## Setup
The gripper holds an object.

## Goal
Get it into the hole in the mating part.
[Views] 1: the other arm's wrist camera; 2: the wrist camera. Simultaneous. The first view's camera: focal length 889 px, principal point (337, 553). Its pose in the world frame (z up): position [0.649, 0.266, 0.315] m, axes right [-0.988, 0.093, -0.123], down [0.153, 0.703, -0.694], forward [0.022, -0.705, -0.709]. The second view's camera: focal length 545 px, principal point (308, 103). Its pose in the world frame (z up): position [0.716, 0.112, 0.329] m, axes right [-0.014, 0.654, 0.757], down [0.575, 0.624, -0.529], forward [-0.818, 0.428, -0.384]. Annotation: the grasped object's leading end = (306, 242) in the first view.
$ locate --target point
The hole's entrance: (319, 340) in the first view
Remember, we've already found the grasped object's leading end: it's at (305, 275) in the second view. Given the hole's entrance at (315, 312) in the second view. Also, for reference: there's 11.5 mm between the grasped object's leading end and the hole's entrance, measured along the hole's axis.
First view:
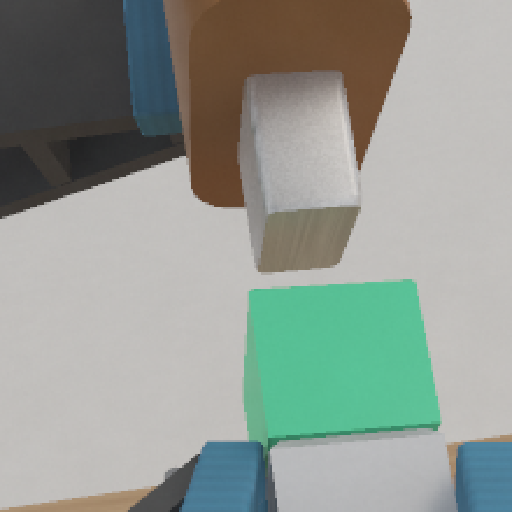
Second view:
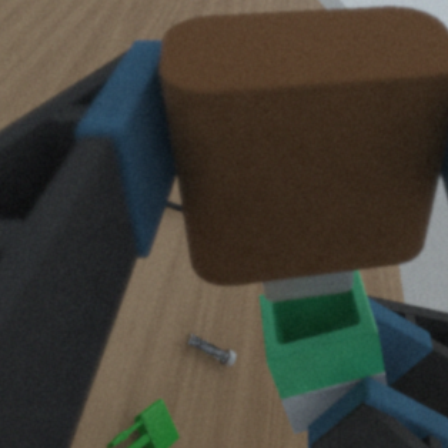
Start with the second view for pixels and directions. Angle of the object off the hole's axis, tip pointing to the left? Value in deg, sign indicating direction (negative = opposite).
+11
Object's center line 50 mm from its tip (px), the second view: (312, 45)
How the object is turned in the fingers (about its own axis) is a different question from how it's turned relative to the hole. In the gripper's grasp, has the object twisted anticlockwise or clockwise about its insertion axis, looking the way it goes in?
Anticlockwise
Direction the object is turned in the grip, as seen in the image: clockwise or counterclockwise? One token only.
counterclockwise
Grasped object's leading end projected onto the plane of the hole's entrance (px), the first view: (321, 340)
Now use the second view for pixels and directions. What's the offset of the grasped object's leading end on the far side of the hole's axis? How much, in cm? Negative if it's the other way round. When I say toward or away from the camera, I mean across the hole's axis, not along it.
+0.02
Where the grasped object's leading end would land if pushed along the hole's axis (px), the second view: (314, 311)
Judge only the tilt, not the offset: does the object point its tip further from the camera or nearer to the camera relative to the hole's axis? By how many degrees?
Further, 3 deg
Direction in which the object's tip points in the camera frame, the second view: [-0.02, 0.82, 0.58]
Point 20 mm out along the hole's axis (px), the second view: (297, 246)
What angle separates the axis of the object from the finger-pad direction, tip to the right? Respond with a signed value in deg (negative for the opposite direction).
-1
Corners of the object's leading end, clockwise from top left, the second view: (261, 261), (340, 251), (351, 291), (267, 302)
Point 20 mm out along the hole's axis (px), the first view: (293, 172)
